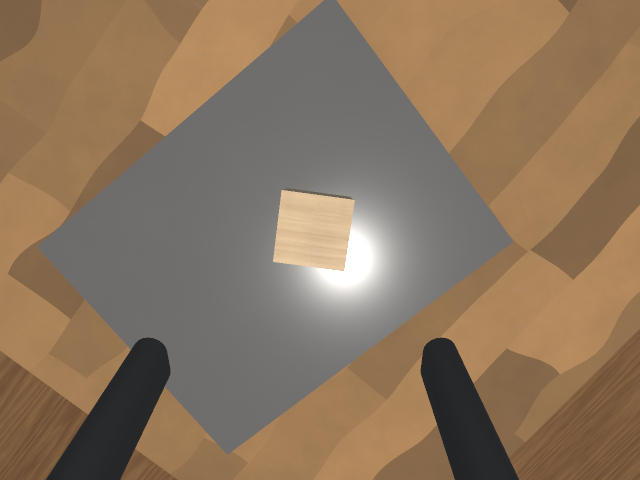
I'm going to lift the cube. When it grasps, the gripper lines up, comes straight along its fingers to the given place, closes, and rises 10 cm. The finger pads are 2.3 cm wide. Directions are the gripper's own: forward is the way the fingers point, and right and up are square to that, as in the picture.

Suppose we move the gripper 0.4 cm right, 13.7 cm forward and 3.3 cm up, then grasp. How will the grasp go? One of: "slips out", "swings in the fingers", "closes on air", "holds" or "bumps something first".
holds

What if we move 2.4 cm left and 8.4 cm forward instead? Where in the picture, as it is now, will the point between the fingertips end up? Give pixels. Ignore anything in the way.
[262, 265]

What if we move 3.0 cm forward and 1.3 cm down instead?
[299, 339]

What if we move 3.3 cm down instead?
[297, 419]

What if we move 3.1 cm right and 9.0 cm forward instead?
[354, 261]
